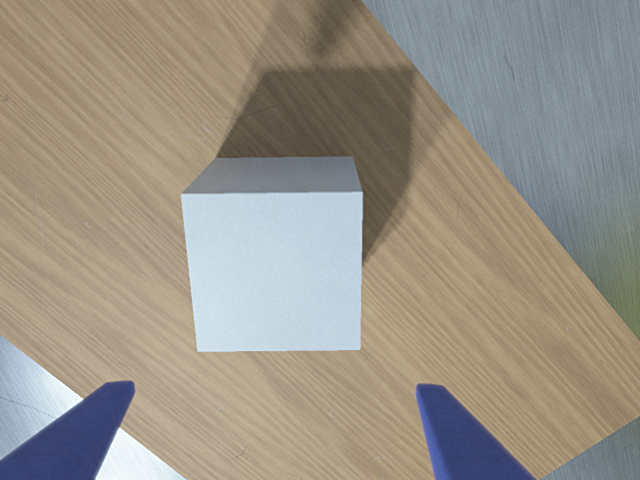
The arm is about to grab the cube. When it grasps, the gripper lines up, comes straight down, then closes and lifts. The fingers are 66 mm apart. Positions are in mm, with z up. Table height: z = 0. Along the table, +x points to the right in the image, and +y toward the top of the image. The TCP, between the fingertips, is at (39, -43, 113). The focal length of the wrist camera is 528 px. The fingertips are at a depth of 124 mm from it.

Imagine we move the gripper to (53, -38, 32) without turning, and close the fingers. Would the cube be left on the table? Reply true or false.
true

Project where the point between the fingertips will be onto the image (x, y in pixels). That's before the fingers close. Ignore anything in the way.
(330, 245)

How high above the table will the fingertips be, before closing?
32 mm

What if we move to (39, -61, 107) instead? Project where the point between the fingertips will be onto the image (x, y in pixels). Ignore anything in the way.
(279, 432)

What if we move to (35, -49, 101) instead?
(263, 380)

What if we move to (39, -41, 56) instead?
(289, 280)
